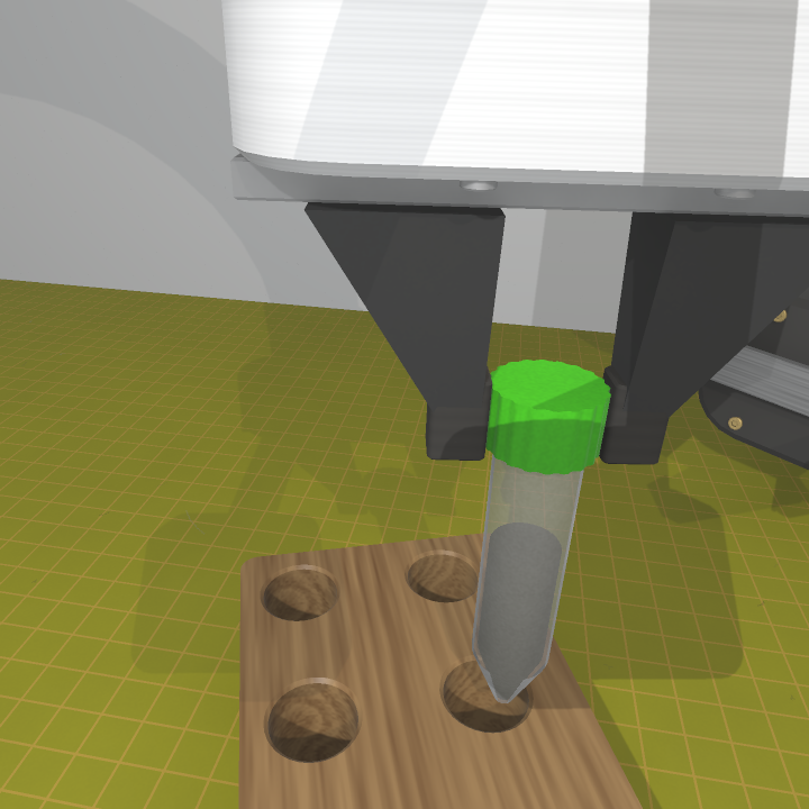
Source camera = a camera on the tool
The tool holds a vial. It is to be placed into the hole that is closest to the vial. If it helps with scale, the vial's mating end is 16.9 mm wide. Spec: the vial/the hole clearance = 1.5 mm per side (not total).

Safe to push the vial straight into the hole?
No. Move the vial 3.9 mm left. Then slide it straight in.
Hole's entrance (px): (486, 691)
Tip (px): (503, 695)
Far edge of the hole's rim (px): (491, 658)
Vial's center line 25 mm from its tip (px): (514, 615)
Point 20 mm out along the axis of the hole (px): (494, 628)
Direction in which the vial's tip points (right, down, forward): [-0.03, 0.88, 0.47]

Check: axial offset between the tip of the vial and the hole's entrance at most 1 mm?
Yes
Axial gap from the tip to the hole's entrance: 0.2 mm
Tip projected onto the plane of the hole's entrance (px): (502, 696)
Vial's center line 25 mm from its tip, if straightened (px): (514, 615)
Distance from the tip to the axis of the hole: 3.9 mm
